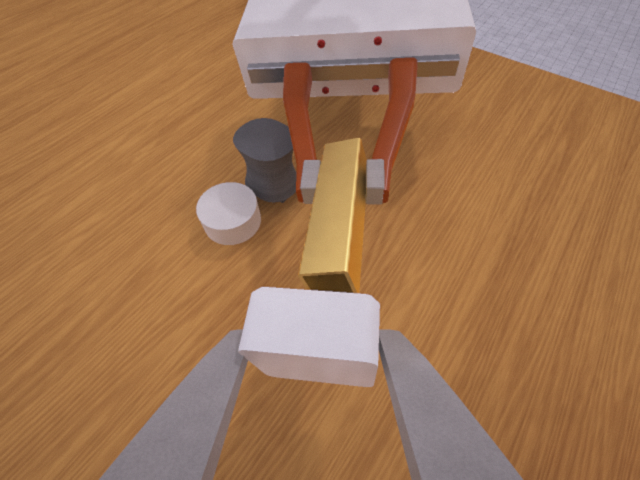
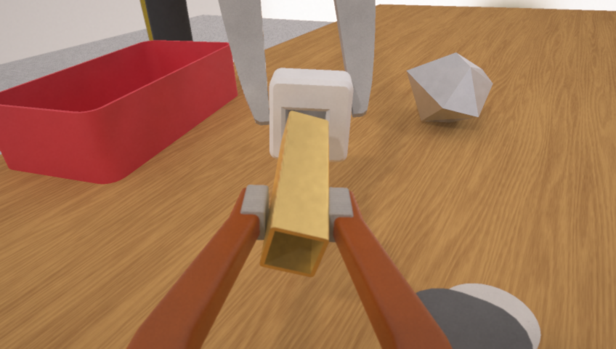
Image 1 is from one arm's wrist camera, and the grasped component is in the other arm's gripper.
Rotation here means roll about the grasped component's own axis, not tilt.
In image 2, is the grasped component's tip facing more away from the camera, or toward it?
away
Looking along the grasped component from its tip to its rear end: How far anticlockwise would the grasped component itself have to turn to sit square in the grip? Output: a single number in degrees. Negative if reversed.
-13
